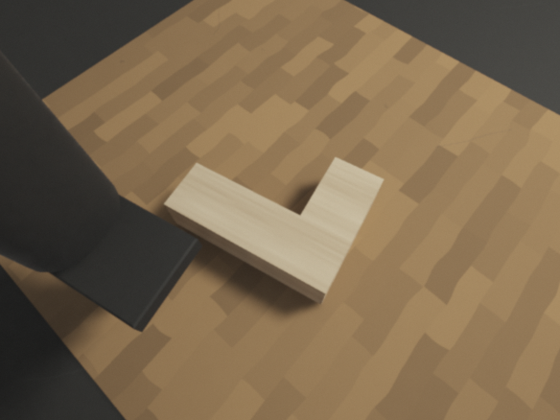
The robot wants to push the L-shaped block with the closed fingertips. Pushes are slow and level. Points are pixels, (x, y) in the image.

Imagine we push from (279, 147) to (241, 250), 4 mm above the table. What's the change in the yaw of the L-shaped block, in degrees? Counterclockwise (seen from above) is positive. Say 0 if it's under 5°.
27
